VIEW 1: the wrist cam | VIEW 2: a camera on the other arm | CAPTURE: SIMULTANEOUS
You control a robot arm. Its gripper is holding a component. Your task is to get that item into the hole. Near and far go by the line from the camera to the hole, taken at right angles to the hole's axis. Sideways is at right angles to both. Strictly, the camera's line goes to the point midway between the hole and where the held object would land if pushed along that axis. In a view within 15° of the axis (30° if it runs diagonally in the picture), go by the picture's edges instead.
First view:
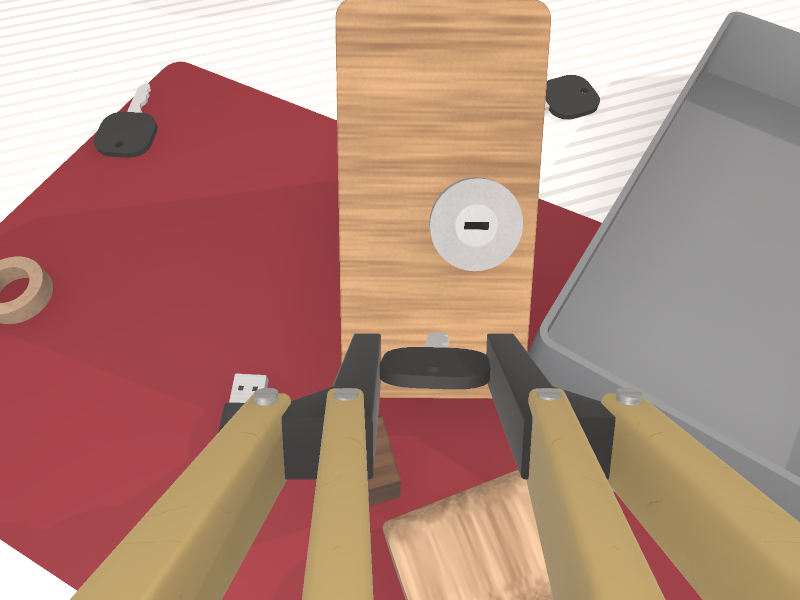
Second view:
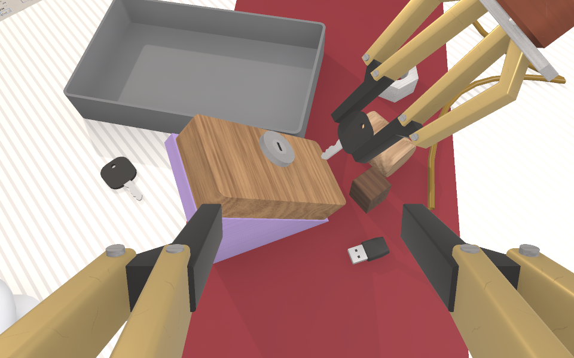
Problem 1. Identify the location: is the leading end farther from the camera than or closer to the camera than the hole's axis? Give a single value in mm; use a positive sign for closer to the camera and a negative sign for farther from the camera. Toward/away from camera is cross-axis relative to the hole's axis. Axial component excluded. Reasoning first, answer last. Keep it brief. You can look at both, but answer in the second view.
Leading end at (322, 157), hole at (279, 146)
Gap along the axis ≈ 9.0 mm
Pushed straight in, it lands at (314, 164)
Its miss has a component of 14.6 px farther from the camera
Scale that way ≈ 0.66 px/mm
Offset = 14.6 / 0.66 = 22.1 mm
=> -22.1

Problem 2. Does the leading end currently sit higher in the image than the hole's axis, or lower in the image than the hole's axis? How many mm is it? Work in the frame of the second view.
Lower, 26.8 mm

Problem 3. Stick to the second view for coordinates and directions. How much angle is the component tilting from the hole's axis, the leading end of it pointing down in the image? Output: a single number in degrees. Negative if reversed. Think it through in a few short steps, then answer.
Leading end at (322, 157)
30 mm back along its center line: (349, 136)
If it were straight, that would be at (350, 133)
The difference has a component of 1.4 px down in the image
At about 1.4 px/mm, that's 1.4 / 1.4 = 1.0 mm
Its back end leans asin(1.0 / 30) = 2° that way, so its leading end points up in the image
=> -2

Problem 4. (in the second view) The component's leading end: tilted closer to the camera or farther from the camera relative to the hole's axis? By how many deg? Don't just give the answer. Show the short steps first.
Leading end at (322, 157)
30 mm back along its center line: (349, 136)
If it were straight, that would be at (350, 133)
The difference has a component of 2.3 px closer to the camera
At about 0.55 px/mm, that's 2.3 / 0.55 = 4.2 mm
Its back end leans asin(4.2 / 30) = 8° that way, so its leading end points farther from the camera
=> Farther, 8°
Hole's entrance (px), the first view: (476, 225)
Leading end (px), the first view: (440, 335)
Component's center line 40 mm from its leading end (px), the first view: (434, 371)
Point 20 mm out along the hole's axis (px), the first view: (485, 236)
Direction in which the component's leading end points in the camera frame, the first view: [0.10, -0.16, 0.98]
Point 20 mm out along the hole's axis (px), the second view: (297, 129)
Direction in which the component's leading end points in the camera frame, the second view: [-0.60, 0.46, 0.65]
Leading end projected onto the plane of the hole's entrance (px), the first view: (438, 326)

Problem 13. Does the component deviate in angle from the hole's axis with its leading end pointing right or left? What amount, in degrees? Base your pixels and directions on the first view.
Right, 6°
